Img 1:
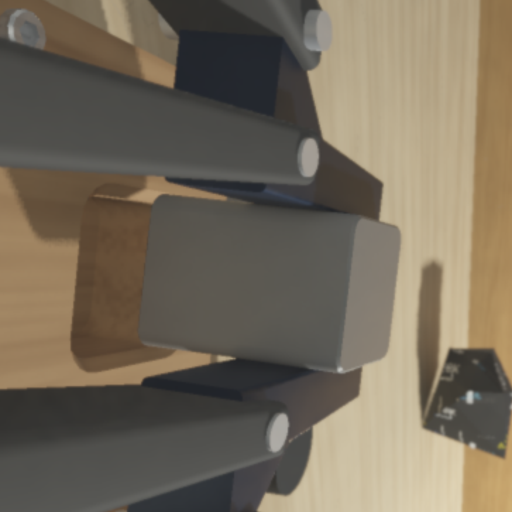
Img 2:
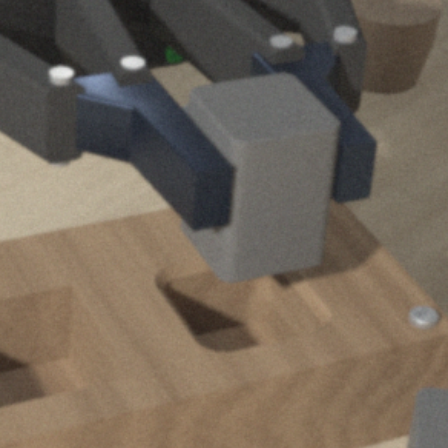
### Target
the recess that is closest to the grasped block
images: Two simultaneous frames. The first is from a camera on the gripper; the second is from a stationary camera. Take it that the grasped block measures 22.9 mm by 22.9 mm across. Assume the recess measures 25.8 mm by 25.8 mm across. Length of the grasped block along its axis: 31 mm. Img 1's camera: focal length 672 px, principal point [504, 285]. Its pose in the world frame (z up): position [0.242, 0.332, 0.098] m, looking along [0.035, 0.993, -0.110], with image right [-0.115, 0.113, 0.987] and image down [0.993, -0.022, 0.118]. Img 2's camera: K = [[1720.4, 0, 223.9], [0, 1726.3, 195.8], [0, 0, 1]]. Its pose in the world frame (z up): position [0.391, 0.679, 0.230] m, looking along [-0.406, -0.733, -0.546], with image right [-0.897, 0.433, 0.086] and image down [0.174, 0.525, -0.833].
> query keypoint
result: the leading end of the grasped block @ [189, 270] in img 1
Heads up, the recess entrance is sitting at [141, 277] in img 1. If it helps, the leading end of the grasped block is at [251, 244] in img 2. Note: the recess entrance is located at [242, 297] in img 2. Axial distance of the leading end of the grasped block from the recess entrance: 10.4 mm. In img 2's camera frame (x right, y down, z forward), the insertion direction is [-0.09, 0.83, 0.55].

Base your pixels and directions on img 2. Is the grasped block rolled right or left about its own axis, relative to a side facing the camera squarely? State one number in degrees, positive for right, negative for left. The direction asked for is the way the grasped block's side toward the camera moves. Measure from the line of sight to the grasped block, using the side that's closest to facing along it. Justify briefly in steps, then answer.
Across its leading end, its midline runs from [200, 254] to [300, 235]
Square to the camera, that would run from [196, 239] to [306, 250]
So it's rolled about 29° right
Answer: 29
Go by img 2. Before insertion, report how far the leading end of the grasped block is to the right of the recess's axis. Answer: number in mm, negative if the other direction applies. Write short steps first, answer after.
Leading end at [251, 244], recess at [242, 297]
Gap along the axis ≈ 10.4 mm
Pushed straight in, it lands at [246, 286]
Its miss has a component of 2.6 px right
Scale that way ≈ 4.96 px/mm
Offset = 2.6 / 4.96 = 0.5 mm
Answer: 0.5
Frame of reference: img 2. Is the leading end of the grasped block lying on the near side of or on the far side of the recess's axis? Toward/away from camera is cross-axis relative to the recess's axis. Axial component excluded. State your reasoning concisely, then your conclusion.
Img 2: leading end at [251, 244], recess at [242, 297]
Img 1: leading end at [189, 270], recess at [141, 277]
Let g be the gap along the axis, d the offset away from img 2's camera, and s the offset to the right in img 2
s ≈ 0.5 mm
In img 2 it looks 10.7 mm out along the axis: 0.81 g + 0.59 d = 10.7
In img 1 it looks 6.7 mm out along the axis: 0.82 g - 0.51 d + 0.24 s = 6.7
Solving: g = 10.4 mm, d = 3.8 mm
Answer: Far side
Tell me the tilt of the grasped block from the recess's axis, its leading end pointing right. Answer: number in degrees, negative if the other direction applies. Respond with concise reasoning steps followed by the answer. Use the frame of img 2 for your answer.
Leading end at [251, 244]
30 mm back along its center line: [263, 112]
If it were straight, that would be at [266, 114]
The difference has a component of 2.4 px left
At about 5.26 px/mm, that's 2.4 / 5.26 = 0.5 mm
Its tail end leans asin(0.5 / 30) = 1° that way, so its leading end points right
Answer: 1
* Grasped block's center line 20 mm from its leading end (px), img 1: [305, 285]
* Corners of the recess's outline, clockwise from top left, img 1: [93, 192], [192, 208], [179, 345], [77, 363]
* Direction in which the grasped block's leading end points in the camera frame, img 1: [-0.98, -0.12, 0.14]
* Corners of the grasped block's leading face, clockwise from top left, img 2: [178, 225], [276, 207], [325, 264], [224, 284]
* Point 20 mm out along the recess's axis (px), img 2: [251, 215]
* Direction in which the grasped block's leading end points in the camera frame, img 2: [-0.07, 0.85, 0.52]
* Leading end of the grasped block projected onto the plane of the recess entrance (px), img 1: [130, 263]
